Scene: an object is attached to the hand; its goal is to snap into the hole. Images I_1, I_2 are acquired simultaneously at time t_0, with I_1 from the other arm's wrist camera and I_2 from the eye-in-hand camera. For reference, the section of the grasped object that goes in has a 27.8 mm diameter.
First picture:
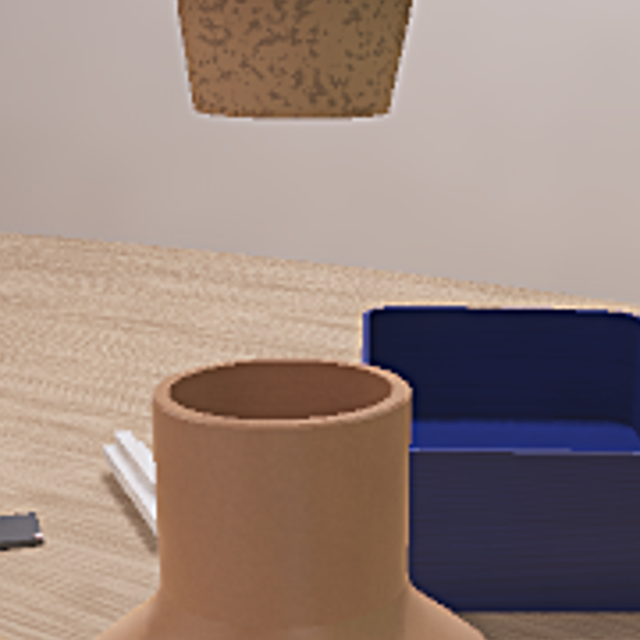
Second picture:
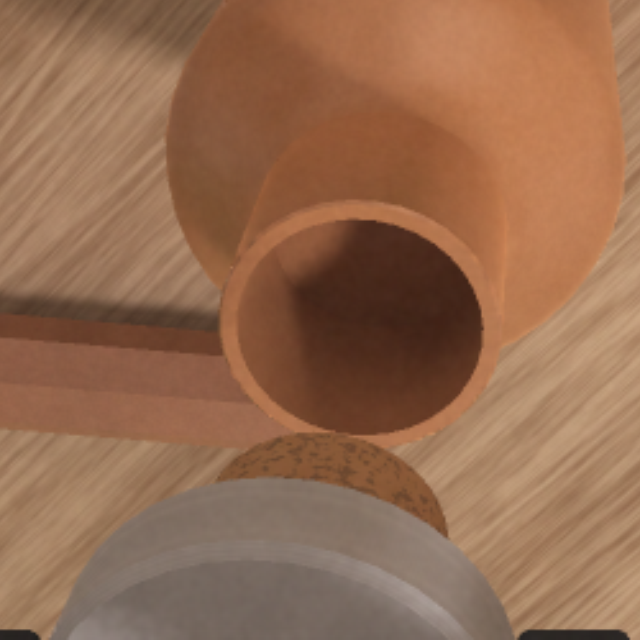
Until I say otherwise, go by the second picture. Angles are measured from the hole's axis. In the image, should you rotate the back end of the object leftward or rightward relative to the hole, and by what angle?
Rightward, 2°

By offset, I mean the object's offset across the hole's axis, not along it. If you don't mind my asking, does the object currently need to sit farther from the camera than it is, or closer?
closer

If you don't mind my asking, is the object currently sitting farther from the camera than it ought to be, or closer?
farther

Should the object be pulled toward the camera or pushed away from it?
pulled

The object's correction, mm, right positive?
-0.9 mm

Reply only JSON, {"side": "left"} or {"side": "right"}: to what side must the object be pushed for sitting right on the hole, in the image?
{"side": "left"}
